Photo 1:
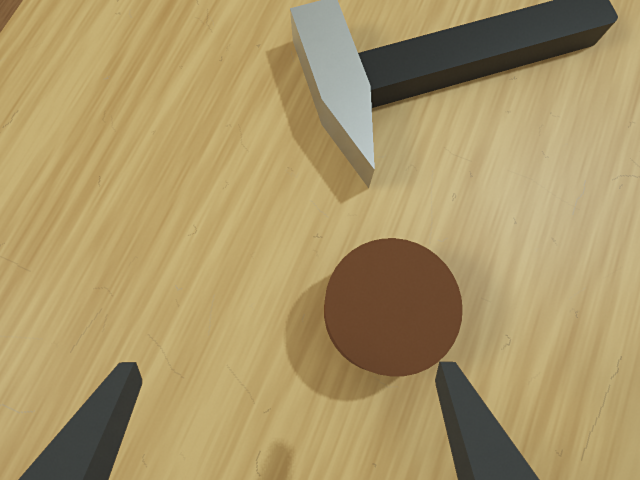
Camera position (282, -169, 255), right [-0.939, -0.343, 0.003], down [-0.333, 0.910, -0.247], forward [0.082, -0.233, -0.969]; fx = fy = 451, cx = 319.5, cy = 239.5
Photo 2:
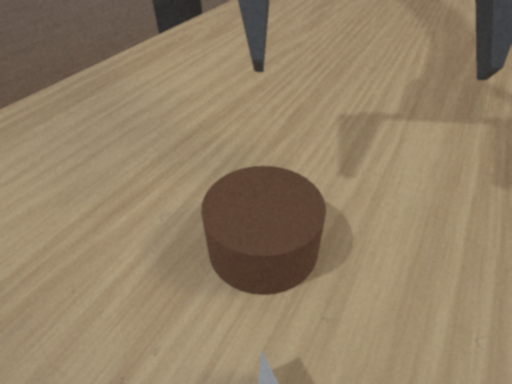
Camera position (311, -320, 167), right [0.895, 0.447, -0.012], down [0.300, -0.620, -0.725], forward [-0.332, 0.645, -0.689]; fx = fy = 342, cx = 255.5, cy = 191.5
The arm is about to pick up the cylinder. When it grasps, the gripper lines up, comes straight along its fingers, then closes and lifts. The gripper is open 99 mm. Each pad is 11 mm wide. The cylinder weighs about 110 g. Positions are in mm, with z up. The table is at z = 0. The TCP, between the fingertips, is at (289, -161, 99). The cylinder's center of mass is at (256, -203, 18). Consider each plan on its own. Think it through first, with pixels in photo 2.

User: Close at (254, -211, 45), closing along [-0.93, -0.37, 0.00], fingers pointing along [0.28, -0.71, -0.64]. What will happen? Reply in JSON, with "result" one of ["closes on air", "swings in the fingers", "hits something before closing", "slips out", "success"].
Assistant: Open fingertips: (158, 196) and (353, 205)
Their height above the table: 45 mm
Way in: clear.
Between the pads: nothing. They close 7 mm to the side of it.
Answer: {"result": "closes on air"}

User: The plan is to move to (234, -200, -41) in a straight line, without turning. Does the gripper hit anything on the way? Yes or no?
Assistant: Path of the gripper's tip: (370, 71) to (238, 266)
Height above the table: 99 mm to -41 mm
After 106 mm, a finger hits the table at (194, 214).
Answer: Yes

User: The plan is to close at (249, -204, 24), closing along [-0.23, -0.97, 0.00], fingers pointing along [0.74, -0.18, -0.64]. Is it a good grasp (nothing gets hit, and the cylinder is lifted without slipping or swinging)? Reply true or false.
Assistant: Open fingertips: (186, 274) and (302, 172)
Their height above the table: 24 mm
Way in: clear.
The fingers overlap it by 24 mm from their tips.
Width at the pads: 65 mm
Once gripped, the pads press on it about 5° from head-on.
Weight: about 110 g
Center of mass: (263, 226)
The pads can hold that.
Answer: true
